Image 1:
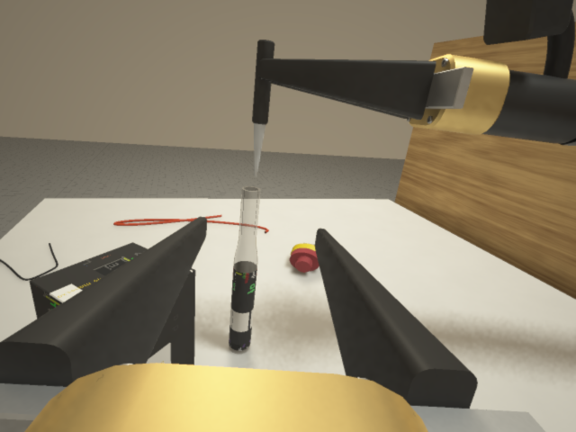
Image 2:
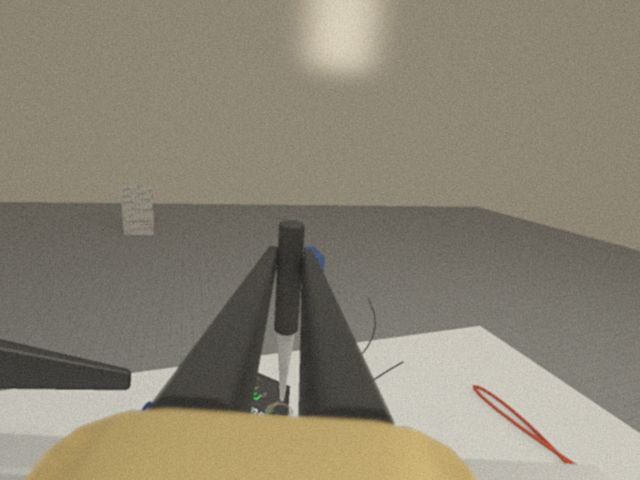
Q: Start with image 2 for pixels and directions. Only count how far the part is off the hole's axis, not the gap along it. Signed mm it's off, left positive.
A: -1.2 mm
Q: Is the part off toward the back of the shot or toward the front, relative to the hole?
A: Toward the front
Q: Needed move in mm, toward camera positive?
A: -2.4 mm
